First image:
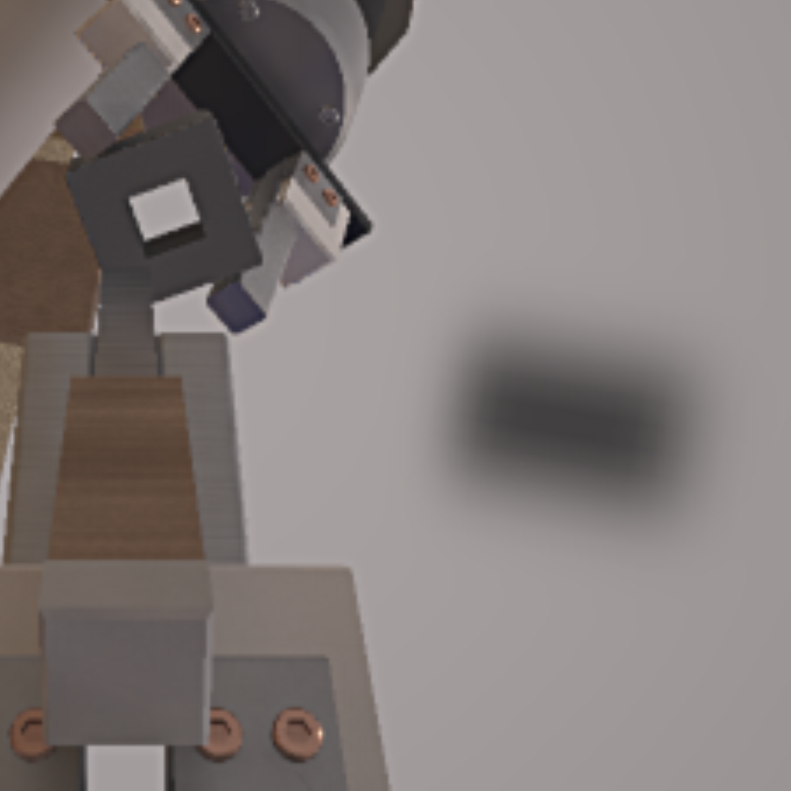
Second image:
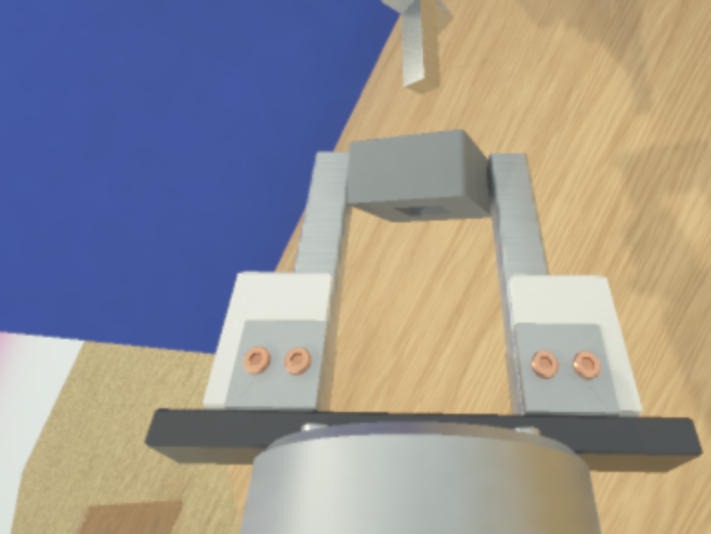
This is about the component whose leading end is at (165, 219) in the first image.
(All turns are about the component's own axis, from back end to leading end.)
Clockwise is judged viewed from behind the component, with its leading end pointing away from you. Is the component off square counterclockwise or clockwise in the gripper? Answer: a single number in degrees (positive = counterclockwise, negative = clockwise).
20
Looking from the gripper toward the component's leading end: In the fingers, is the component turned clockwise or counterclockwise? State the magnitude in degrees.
20° counterclockwise
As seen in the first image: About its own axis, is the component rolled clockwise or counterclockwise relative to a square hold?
clockwise
